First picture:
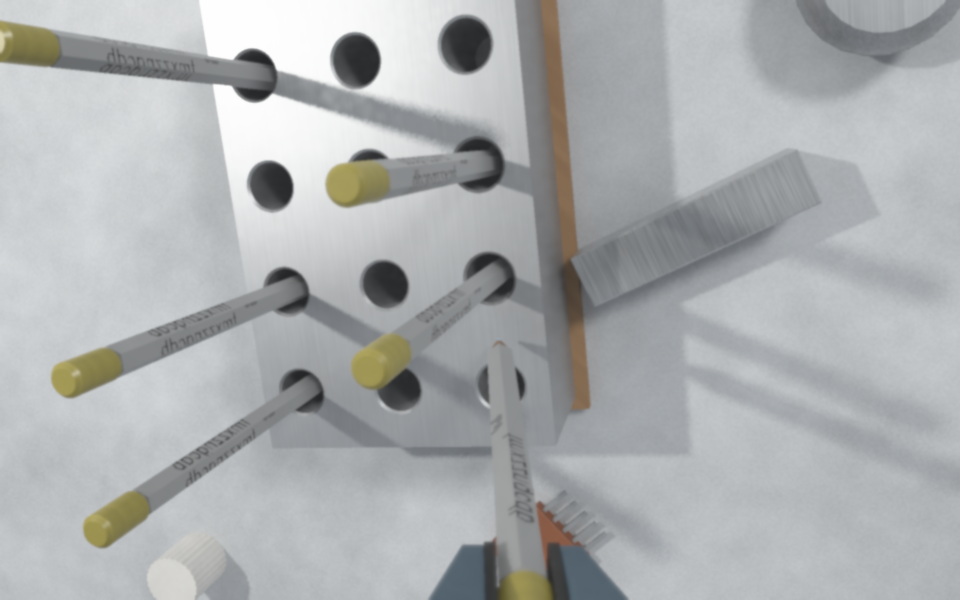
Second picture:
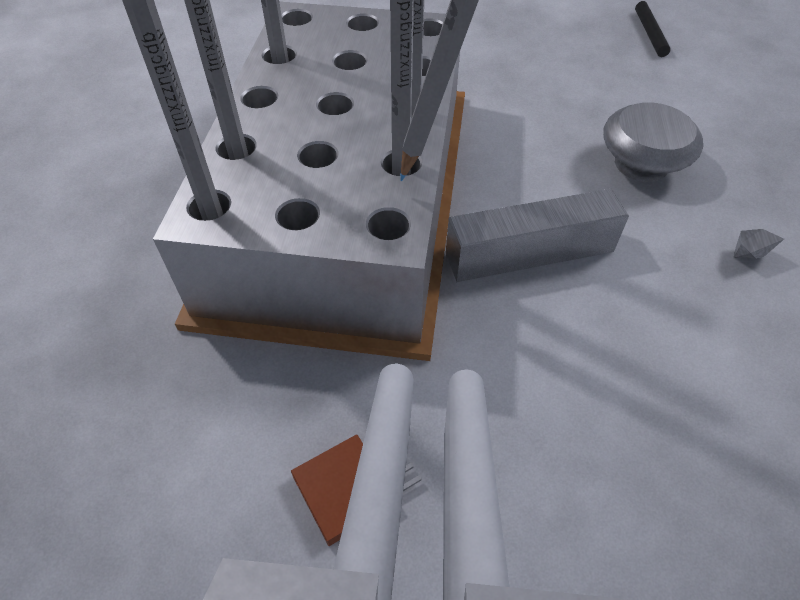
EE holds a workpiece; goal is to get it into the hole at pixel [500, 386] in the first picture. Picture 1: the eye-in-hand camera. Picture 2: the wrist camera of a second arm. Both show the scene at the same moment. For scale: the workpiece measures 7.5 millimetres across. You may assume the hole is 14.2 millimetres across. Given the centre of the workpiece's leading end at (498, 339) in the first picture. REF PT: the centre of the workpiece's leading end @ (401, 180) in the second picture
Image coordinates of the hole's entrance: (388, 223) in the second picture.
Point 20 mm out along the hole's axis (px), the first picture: (484, 409)
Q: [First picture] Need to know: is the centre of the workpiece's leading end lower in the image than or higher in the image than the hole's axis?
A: Higher
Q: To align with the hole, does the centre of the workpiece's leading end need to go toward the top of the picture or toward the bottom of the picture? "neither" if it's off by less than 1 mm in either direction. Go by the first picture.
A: Down
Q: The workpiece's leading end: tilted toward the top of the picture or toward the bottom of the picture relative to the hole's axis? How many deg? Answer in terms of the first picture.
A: 2° up
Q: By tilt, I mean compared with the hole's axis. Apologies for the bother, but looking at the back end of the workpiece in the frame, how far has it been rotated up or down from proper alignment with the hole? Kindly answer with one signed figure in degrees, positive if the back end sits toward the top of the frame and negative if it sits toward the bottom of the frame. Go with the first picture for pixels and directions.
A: -2°
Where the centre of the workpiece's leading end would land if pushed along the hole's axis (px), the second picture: (401, 192)
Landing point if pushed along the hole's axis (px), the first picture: (503, 334)
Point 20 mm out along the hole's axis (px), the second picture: (387, 179)
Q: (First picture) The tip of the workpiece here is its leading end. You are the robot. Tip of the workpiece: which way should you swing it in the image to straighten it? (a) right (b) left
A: a
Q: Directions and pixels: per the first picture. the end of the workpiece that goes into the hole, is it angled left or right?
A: left
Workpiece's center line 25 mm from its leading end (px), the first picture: (501, 368)
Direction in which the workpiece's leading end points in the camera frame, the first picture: [-0.01, -0.24, 0.97]
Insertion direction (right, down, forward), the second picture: [0.00, 0.60, 0.80]
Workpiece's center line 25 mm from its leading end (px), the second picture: (419, 127)
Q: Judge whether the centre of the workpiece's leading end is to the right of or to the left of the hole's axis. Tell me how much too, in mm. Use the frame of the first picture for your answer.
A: 1 mm right
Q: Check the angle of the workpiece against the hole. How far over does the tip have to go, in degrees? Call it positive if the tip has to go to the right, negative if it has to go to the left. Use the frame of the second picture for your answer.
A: +13°
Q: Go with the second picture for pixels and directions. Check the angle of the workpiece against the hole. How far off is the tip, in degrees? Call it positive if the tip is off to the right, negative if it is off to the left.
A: -13°
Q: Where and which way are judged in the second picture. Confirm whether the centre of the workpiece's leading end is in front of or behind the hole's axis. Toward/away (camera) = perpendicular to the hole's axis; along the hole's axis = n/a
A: Behind
